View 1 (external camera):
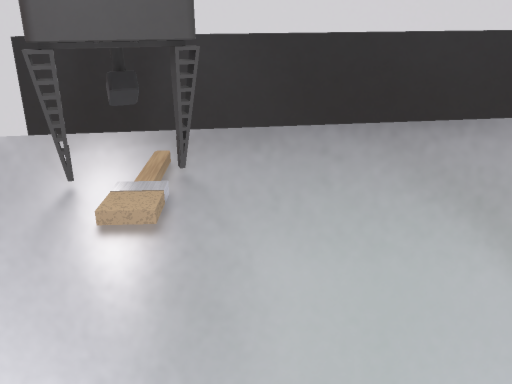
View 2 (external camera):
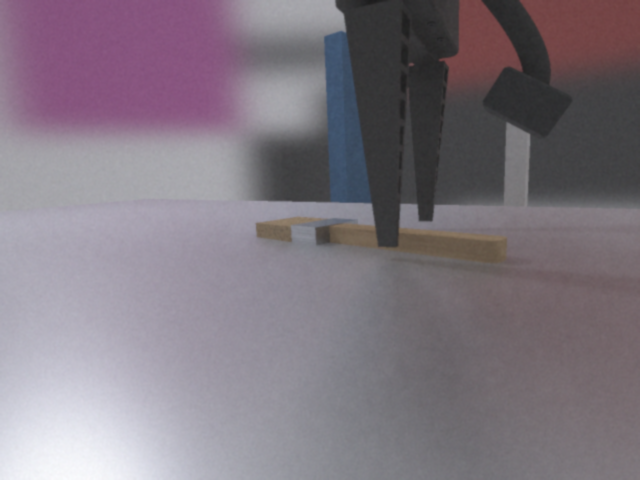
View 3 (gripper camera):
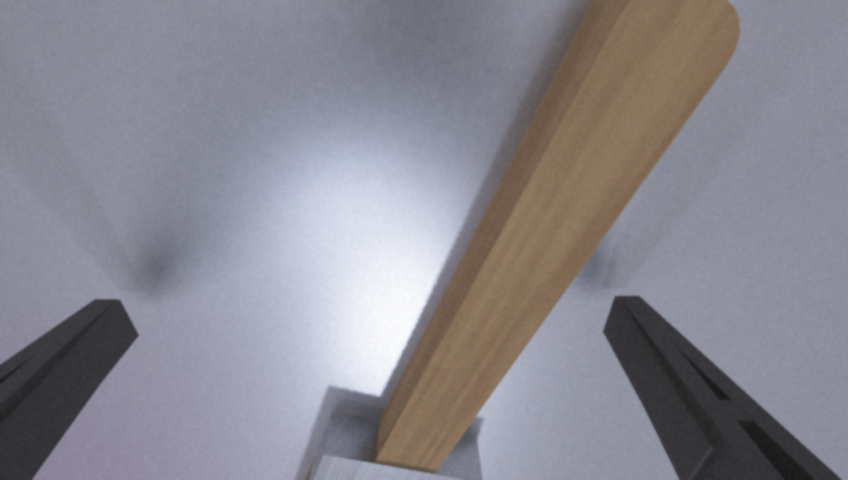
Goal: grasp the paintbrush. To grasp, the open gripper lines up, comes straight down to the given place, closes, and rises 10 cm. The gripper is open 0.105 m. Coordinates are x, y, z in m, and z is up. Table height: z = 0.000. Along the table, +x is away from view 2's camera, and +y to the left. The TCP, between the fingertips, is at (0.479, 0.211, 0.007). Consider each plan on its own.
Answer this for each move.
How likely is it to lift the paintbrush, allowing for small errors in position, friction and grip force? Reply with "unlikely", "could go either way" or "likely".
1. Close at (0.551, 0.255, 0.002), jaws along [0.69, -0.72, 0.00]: unlikely
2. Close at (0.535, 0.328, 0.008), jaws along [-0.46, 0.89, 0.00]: unlikely
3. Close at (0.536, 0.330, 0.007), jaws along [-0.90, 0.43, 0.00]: unlikely
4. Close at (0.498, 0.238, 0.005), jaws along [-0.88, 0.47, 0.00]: likely
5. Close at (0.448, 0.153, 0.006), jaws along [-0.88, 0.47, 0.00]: unlikely
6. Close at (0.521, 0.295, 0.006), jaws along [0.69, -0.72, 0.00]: likely
